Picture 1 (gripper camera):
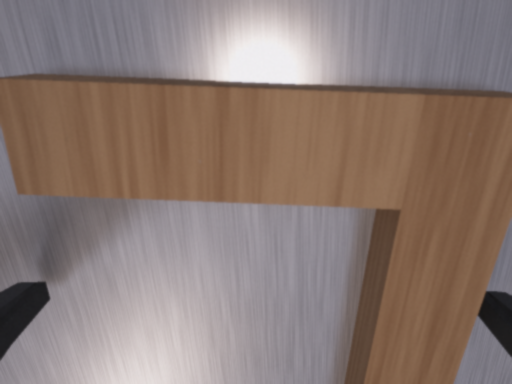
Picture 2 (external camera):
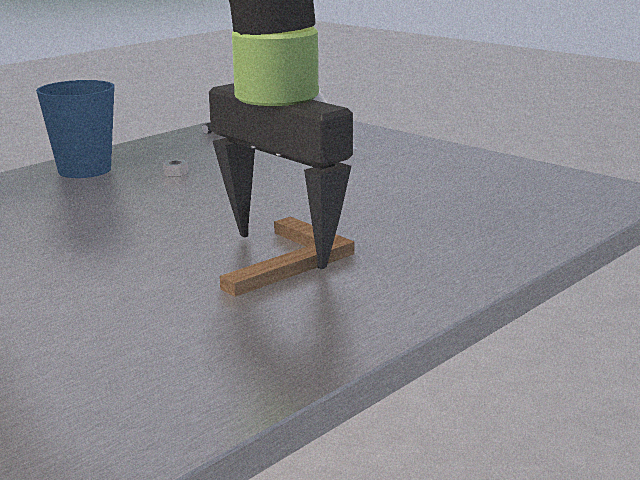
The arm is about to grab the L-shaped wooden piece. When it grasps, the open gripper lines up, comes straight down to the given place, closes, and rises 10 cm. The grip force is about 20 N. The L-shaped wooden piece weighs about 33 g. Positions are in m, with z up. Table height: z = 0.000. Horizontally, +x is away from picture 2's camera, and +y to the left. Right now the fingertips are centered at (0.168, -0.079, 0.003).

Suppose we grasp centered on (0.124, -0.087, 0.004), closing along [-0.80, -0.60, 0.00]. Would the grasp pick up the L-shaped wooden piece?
Yes.
